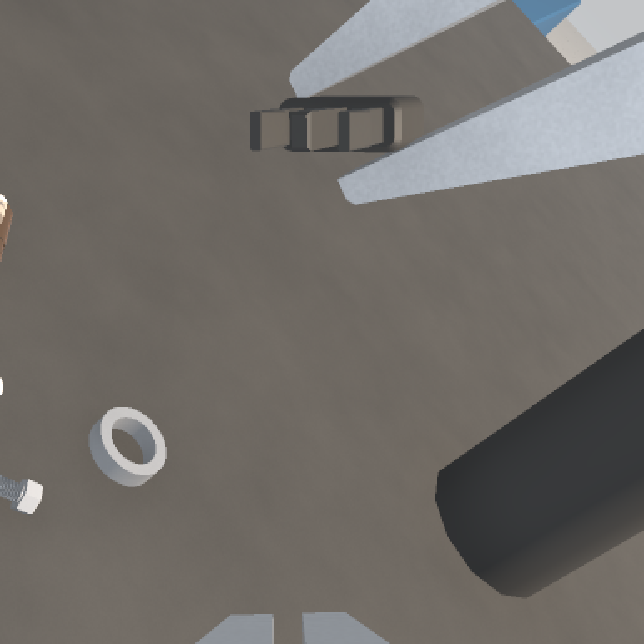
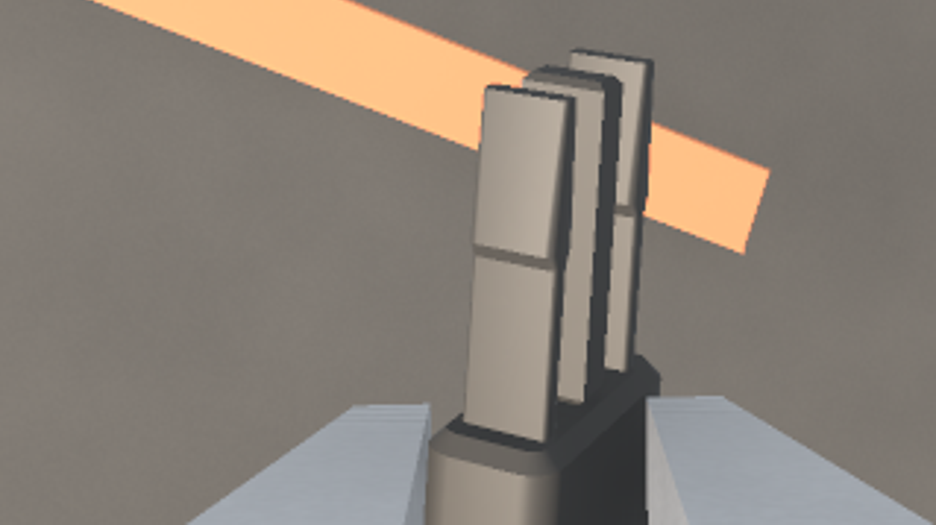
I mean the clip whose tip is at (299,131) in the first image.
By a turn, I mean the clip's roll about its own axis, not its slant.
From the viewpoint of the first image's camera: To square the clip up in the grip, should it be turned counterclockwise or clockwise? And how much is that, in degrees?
25 deg counterclockwise
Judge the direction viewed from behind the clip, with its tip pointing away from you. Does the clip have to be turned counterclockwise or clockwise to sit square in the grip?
clockwise
